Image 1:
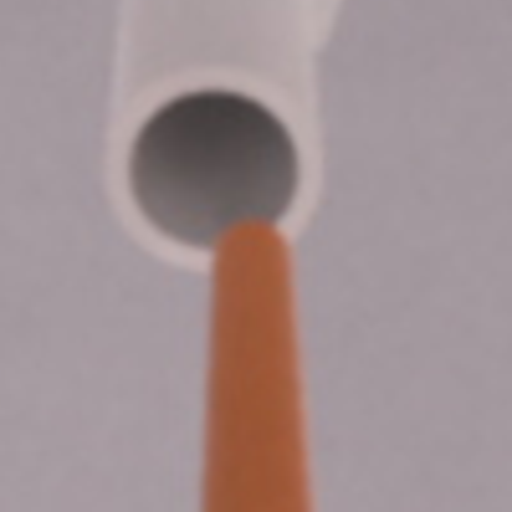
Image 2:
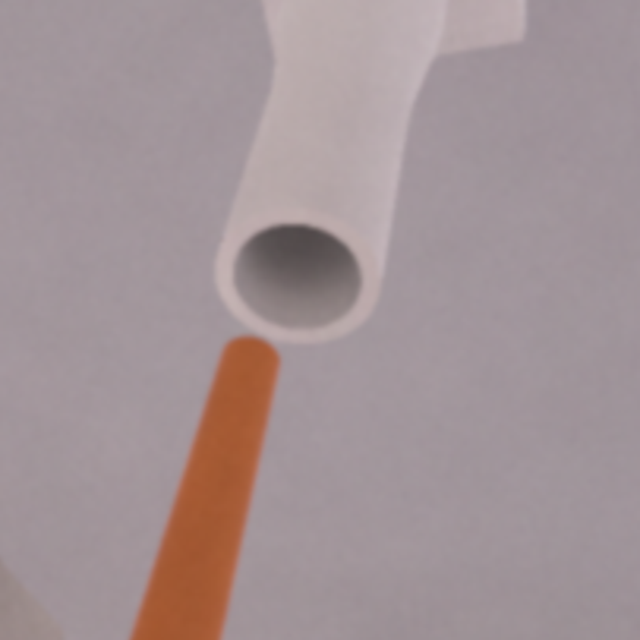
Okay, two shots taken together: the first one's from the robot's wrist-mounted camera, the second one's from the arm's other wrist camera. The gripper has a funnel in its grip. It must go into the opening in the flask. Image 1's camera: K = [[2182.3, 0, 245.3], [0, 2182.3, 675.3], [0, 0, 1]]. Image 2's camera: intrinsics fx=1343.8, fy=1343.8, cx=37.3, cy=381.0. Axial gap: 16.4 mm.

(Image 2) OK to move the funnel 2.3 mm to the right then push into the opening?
Yes. It's already straight, so go ahead.
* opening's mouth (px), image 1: [214, 171]
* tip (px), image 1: [250, 257]
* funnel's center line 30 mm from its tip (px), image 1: [254, 479]
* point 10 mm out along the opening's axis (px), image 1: [213, 228]
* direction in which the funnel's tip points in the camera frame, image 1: [-0.01, -0.59, 0.80]
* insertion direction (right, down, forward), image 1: [-0.01, -0.59, 0.80]
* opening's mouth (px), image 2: [296, 278]
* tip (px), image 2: [250, 359]
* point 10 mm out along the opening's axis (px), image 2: [282, 336]
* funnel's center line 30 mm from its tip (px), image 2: [186, 600]
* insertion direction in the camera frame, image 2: [0.28, -0.62, 0.73]
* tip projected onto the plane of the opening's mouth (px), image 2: [277, 261]
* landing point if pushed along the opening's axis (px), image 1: [248, 162]
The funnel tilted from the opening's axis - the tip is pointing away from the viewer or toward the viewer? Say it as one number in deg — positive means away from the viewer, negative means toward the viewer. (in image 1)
0.0
